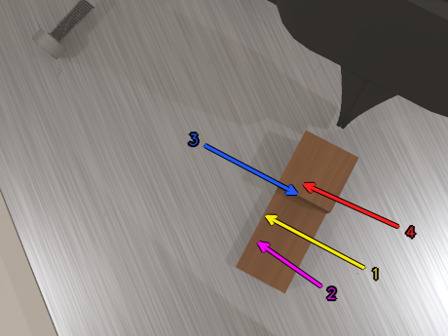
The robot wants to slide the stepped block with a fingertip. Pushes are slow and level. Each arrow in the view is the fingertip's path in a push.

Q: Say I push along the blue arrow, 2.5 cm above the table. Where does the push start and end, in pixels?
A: From (205, 145) to (295, 193)

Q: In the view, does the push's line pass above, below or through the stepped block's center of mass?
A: Through it

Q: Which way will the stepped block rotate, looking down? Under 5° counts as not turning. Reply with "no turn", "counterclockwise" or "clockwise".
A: no turn
